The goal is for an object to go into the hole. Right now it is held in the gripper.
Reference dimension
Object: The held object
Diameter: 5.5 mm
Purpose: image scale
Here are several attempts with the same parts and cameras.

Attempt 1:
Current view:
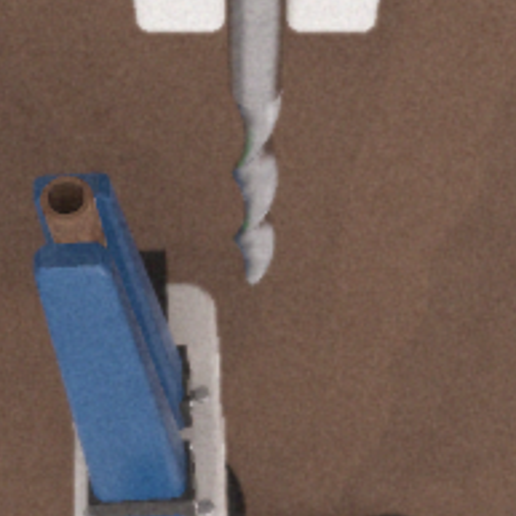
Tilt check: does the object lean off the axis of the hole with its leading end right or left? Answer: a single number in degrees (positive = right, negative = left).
0
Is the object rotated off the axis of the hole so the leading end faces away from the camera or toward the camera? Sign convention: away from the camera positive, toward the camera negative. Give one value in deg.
0
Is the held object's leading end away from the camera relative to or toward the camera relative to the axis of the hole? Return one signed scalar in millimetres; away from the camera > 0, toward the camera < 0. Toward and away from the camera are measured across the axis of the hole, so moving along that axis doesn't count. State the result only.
-21.9
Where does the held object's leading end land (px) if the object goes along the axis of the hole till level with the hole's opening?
(253, 296)

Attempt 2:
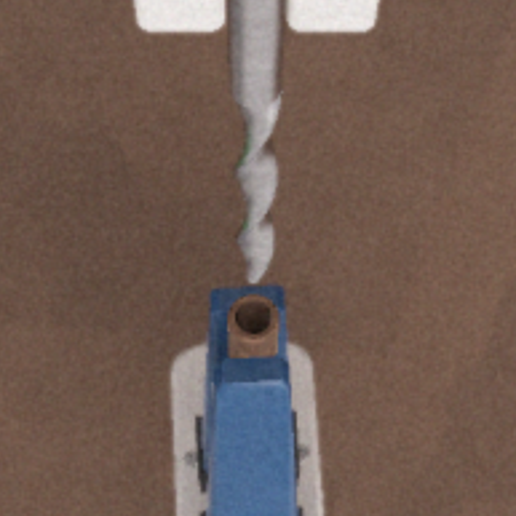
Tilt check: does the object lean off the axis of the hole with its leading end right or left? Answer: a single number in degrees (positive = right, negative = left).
0
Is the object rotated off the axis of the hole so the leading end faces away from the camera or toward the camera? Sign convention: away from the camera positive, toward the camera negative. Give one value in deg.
0
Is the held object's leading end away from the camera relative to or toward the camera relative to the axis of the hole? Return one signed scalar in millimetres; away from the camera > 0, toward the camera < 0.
0.0
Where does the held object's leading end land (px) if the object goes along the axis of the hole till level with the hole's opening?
(253, 317)

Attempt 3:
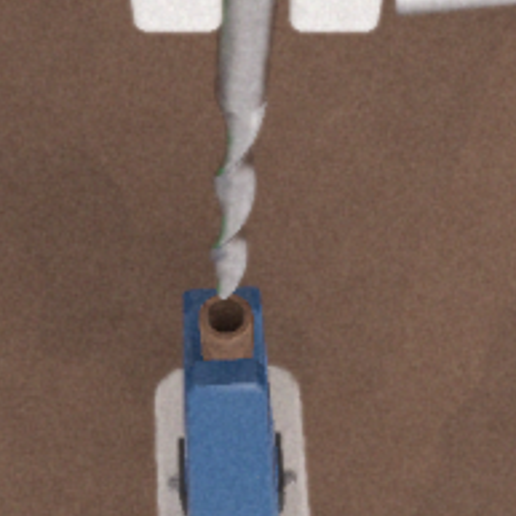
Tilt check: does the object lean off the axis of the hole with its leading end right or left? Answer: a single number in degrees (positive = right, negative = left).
-4
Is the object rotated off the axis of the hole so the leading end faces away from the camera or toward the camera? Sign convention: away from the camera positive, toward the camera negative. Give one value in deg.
0
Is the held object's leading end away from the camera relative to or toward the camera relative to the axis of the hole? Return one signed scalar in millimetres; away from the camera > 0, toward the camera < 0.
0.0
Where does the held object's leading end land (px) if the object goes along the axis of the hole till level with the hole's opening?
(226, 316)

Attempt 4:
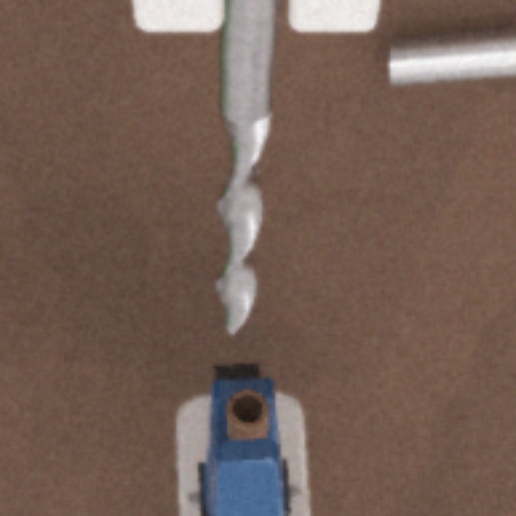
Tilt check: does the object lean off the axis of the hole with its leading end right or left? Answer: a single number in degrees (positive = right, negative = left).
-3
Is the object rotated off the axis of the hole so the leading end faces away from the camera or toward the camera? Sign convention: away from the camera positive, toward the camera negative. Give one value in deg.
-10
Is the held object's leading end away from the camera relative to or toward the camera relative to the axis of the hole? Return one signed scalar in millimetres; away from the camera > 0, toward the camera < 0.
-5.7
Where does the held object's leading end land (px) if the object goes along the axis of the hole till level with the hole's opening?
(238, 437)

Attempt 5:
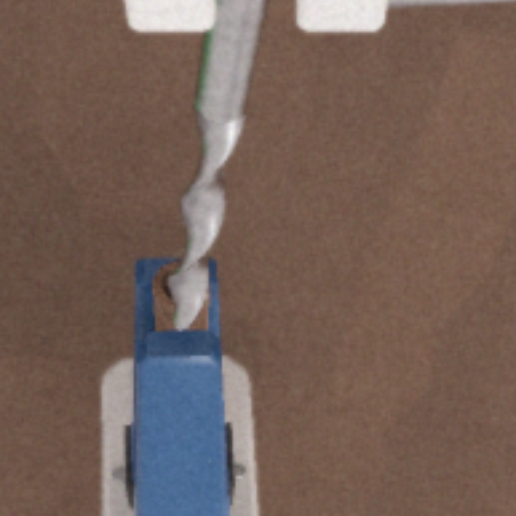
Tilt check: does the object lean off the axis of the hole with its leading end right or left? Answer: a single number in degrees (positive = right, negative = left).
-7
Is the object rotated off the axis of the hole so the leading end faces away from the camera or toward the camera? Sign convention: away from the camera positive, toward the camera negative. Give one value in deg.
-6
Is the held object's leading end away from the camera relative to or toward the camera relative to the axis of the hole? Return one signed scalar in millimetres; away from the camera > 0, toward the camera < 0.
-7.2
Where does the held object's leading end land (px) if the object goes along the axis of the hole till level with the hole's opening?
(182, 328)

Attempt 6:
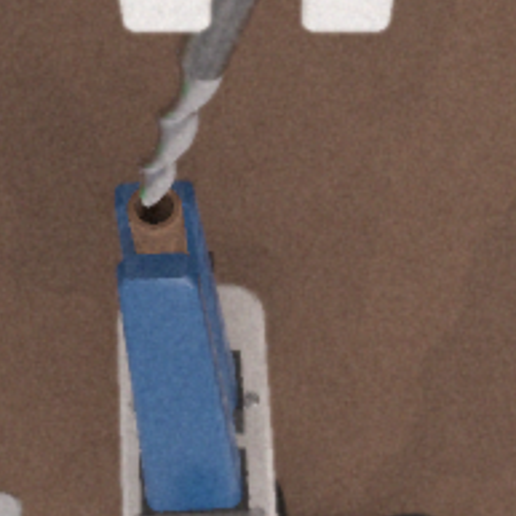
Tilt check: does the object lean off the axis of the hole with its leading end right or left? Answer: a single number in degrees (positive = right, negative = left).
-13
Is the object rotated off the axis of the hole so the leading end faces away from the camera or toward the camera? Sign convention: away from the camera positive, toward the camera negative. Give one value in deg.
16
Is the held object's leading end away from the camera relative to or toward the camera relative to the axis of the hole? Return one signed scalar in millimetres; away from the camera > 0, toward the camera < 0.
-1.6
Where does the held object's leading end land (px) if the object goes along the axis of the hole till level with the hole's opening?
(153, 216)

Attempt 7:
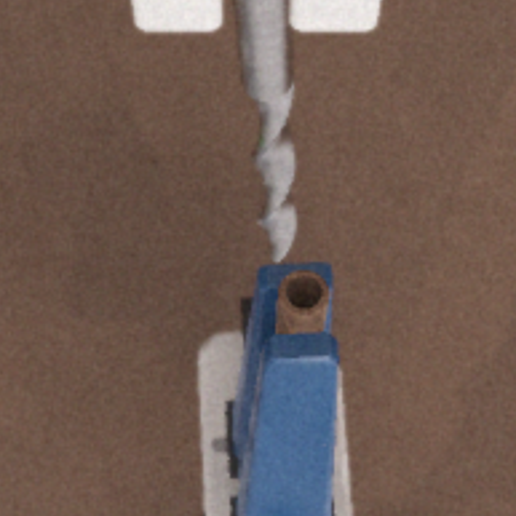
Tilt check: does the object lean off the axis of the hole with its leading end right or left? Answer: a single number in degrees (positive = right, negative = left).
3
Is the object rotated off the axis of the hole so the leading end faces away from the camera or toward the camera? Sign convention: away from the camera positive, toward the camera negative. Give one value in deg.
4
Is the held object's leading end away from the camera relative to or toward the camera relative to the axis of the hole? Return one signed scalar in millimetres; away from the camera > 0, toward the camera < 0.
-1.5
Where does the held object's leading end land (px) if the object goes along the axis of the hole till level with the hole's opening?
(274, 298)

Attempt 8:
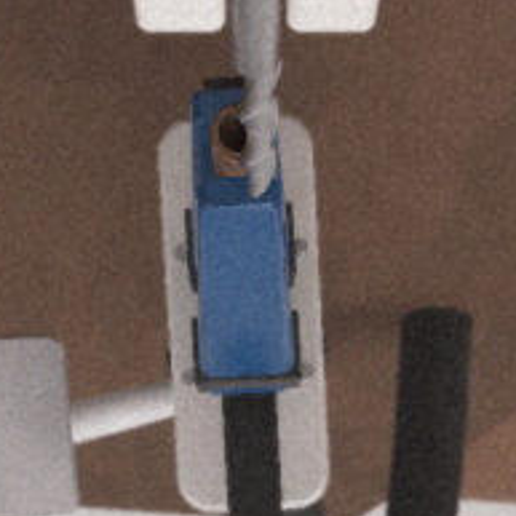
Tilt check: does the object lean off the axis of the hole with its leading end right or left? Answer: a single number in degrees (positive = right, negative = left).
0
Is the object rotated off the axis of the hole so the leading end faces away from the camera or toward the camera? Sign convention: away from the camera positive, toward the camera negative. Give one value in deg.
0
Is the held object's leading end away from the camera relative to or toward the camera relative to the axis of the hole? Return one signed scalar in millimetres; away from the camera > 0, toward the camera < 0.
-7.2
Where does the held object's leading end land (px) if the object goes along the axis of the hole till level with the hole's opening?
(255, 181)
